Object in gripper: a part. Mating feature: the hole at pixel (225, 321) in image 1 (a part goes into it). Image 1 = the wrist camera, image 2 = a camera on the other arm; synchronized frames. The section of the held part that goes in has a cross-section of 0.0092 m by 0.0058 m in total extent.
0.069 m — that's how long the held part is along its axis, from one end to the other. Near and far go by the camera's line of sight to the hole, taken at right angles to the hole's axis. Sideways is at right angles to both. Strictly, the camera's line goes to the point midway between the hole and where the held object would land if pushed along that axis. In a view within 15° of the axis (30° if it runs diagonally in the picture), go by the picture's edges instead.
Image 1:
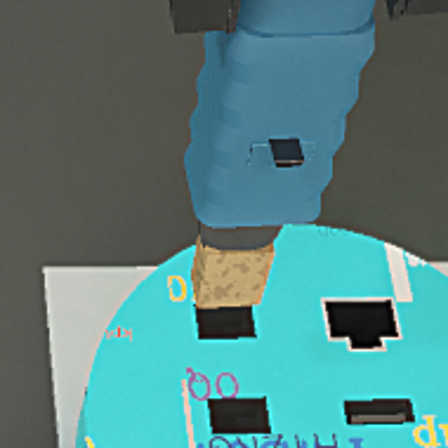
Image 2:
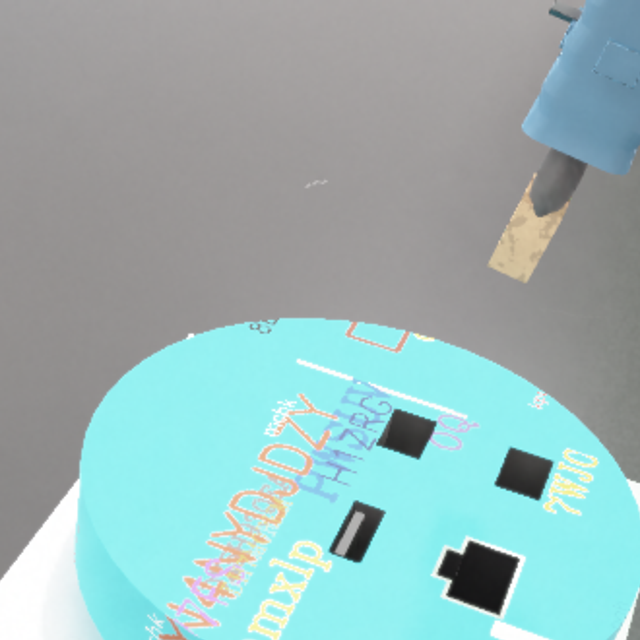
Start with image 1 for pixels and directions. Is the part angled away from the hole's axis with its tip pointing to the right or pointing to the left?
right
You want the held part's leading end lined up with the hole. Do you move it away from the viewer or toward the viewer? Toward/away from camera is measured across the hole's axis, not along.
away
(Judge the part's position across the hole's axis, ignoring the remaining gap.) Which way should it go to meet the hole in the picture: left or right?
Right
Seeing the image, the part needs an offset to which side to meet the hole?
The right
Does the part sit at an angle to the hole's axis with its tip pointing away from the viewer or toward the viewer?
toward
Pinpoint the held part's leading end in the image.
(224, 291)
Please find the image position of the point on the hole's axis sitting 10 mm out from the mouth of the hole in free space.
(239, 289)
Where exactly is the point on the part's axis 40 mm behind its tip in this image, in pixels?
(285, 42)
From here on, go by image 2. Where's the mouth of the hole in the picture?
(524, 473)
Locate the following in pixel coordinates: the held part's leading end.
(513, 260)
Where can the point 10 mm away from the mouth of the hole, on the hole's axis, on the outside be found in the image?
(544, 420)
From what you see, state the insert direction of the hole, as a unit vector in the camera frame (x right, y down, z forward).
[-0.07, 0.71, 0.70]
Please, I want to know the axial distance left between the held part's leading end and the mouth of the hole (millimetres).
27.7 mm
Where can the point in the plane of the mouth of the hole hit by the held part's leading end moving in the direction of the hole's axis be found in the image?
(462, 416)
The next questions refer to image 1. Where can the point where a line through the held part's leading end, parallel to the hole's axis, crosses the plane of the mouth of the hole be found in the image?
(185, 383)
